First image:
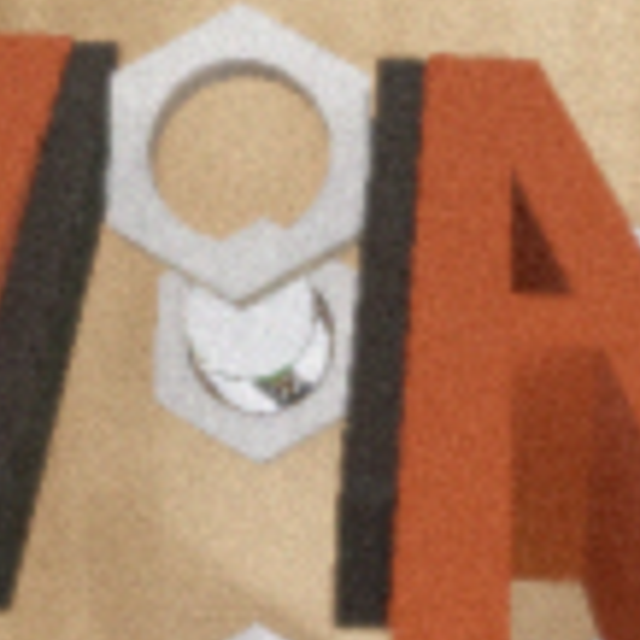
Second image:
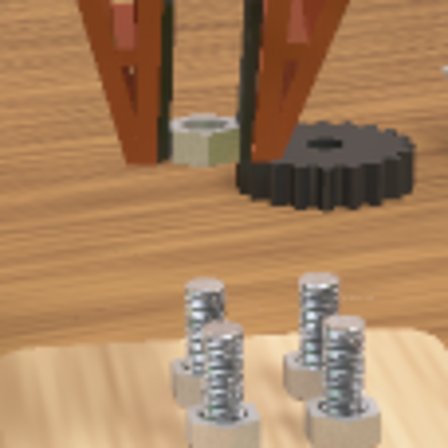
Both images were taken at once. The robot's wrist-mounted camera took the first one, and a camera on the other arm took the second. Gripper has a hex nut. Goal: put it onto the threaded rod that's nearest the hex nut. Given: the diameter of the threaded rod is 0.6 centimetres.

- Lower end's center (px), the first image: (245, 167)
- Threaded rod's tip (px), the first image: (249, 313)
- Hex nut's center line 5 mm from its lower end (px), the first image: (239, 150)
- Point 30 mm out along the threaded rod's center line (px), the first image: (213, 234)
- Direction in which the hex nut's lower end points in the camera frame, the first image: [-0.01, 0.28, 0.96]
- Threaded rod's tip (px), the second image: (205, 284)
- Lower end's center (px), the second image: (203, 158)
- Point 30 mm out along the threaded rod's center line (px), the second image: (202, 84)
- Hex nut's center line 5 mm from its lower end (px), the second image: (203, 124)
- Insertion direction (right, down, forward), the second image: [0.03, 0.95, 0.31]
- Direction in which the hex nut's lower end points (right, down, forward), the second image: [0.03, 0.95, 0.32]
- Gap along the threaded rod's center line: 18 mm
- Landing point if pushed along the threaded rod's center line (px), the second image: (205, 275)
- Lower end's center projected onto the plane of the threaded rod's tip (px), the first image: (263, 221)
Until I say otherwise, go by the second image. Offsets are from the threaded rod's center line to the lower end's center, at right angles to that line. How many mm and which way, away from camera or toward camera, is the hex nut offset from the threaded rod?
4 mm away from the camera.
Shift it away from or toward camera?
Toward
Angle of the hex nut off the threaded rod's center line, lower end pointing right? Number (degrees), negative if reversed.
0.0
